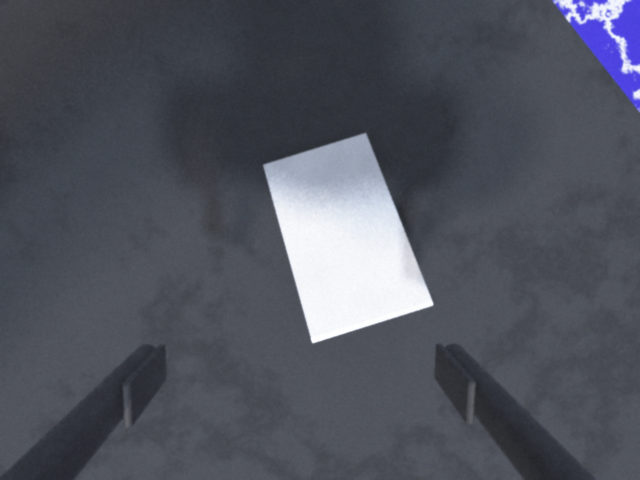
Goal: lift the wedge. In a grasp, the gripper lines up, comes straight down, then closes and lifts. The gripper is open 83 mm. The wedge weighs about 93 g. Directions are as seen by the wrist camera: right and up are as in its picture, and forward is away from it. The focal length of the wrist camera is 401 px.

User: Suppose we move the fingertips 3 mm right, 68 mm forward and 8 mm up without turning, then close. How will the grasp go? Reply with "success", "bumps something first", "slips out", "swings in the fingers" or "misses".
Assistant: bumps something first

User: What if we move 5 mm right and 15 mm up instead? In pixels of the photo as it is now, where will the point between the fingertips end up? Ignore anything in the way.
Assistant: (317, 311)

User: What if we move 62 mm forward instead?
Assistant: (308, 320)

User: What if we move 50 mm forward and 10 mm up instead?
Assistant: (307, 303)

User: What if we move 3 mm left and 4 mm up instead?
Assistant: (293, 346)
